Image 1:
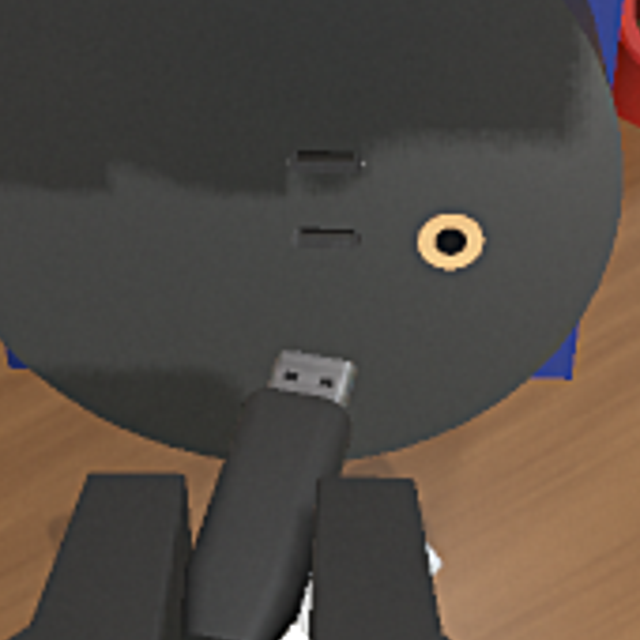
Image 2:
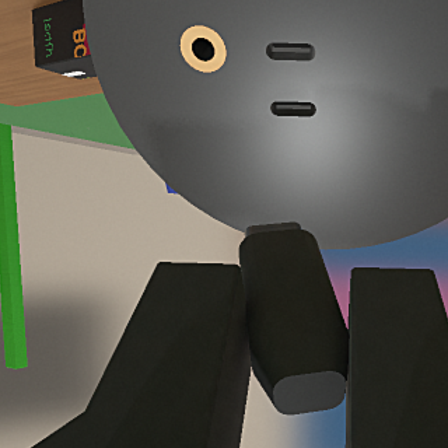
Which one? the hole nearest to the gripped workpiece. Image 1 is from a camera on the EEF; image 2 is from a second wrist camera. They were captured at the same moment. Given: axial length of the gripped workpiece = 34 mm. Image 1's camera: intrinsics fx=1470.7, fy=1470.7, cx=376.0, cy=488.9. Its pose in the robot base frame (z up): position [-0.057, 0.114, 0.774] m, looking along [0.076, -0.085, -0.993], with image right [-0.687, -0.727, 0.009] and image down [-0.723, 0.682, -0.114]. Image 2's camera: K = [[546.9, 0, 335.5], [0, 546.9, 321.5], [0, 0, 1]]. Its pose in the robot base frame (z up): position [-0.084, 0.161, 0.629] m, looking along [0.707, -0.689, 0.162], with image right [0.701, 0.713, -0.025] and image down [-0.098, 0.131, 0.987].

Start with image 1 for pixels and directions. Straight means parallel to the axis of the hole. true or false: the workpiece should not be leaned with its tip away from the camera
false

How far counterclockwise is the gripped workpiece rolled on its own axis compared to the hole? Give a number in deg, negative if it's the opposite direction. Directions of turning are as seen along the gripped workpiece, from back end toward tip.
0

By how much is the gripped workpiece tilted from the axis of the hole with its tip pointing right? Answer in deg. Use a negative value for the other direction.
11

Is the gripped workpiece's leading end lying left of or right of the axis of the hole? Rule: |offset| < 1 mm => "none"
none

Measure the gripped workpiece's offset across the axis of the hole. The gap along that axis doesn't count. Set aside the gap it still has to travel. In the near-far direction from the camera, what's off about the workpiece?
It's too far from the camera.
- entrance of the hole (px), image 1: (325, 162)
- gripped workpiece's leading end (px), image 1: (317, 362)
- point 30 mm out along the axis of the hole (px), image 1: (315, 314)
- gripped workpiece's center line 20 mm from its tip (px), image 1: (264, 524)
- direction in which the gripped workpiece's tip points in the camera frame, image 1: [0.22, -0.80, 0.56]
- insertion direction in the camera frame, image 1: [0.01, -0.68, 0.73]
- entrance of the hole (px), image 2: (293, 109)
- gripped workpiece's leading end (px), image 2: (272, 230)
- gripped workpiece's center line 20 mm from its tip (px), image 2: (291, 310)
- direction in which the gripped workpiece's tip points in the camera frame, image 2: [-0.20, -0.60, 0.78]
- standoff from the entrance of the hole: 37 mm
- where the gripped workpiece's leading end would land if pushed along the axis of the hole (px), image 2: (290, 104)
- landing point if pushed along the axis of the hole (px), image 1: (328, 170)

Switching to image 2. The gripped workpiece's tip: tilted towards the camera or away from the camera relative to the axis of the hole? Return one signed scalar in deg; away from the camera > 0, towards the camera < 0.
14

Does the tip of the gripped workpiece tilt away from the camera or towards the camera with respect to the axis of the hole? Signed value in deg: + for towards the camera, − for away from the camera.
-14
